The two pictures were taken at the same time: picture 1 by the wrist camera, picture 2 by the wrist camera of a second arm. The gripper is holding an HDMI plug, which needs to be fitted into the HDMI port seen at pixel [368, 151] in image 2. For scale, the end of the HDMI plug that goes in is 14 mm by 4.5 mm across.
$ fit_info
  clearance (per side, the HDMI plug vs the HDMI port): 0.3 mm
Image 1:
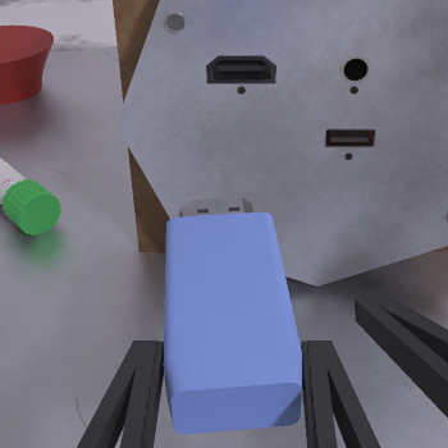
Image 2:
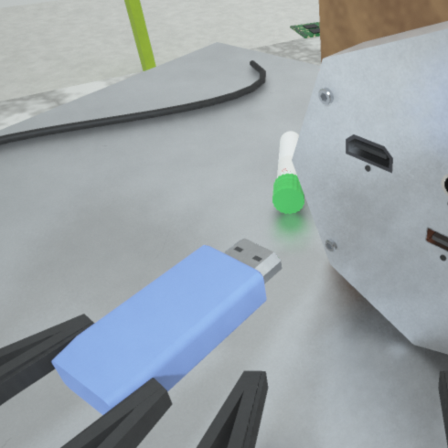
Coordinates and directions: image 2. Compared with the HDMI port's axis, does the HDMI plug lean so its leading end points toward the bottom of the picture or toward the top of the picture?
Up
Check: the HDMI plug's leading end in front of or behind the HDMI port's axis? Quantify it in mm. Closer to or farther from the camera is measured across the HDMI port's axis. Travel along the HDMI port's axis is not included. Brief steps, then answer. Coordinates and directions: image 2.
Image 2: leading end at (260, 251), HDMI port at (368, 151)
Image 1: leading end at (217, 207), HDMI port at (241, 69)
Let g be the gap along the axis, d the offset away from image 2's camera, and s the offset downward in image 2
s ≈ 6.2 mm
In image 2 it looks 36.7 mm out along the axis: 0.72 g + 0.69 d - 0.02 s = 36.7
In image 1 it looks -3.8 mm across the axis (right is positive): -0.67 d + 0.74 s = -3.8
Solving: g = 39.1 mm, d = 12.5 mm
So: Behind, 12.5 mm
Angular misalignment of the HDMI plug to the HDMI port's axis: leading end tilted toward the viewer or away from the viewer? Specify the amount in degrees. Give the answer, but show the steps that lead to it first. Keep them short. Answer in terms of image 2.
If it were straight, the HDMI plug would be seen about 63° from end-on
It's seen about 59° from end-on
Its tail end leans 63 - 59 = 4° toward the viewer, so its leading end points away from the viewer
So: Away, 4 degrees
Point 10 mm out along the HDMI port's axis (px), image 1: (240, 87)
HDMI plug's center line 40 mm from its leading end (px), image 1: (232, 359)
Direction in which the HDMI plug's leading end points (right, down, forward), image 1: [-0.10, -0.48, 0.87]
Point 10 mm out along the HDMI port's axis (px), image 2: (346, 166)
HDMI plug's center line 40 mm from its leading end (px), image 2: (125, 361)
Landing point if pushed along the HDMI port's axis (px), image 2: (356, 185)
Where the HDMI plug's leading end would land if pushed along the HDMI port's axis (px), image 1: (224, 118)
